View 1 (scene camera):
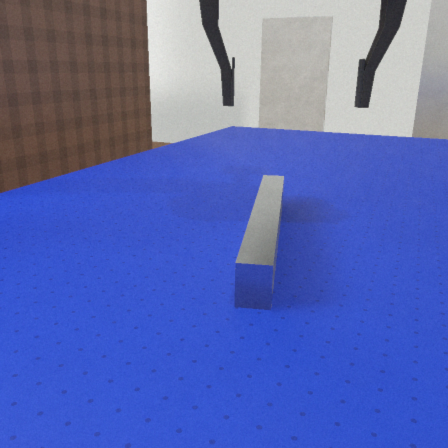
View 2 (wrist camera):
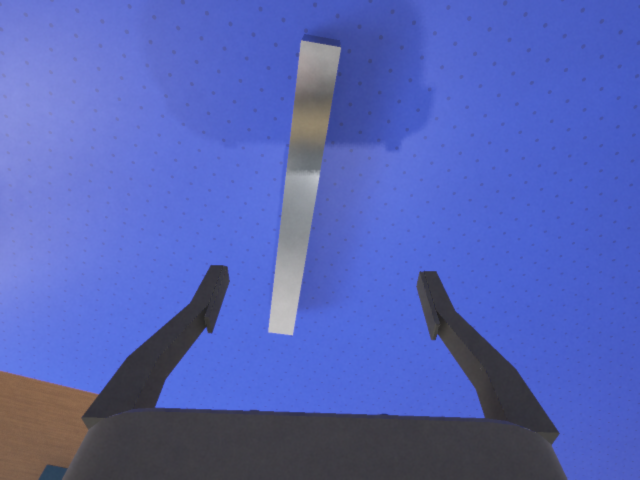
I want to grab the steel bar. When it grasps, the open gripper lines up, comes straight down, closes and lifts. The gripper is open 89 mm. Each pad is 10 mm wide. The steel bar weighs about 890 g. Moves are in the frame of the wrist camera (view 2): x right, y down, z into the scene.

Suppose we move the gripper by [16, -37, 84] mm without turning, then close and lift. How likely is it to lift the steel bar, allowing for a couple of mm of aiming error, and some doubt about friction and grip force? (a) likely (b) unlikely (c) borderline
c

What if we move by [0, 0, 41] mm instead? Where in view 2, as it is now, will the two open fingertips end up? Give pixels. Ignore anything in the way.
[246, 267] and [399, 271]

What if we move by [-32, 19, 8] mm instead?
[169, 309] and [349, 315]

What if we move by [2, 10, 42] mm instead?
[249, 283] and [401, 287]

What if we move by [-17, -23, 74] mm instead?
[230, 229] and [364, 233]

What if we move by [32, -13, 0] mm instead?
[297, 245] and [485, 250]

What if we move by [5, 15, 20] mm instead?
[247, 297] and [417, 302]

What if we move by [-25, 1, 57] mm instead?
[211, 266] and [354, 270]

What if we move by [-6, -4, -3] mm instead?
[215, 266] and [406, 271]
